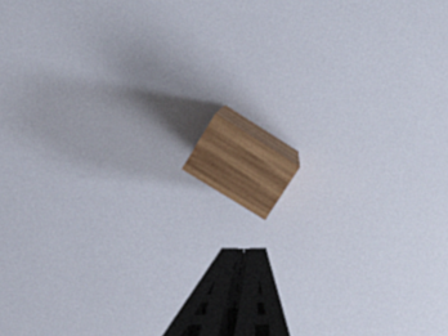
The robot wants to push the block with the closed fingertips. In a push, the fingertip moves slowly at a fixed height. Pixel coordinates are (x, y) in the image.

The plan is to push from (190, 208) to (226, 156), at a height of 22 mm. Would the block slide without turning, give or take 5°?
No.
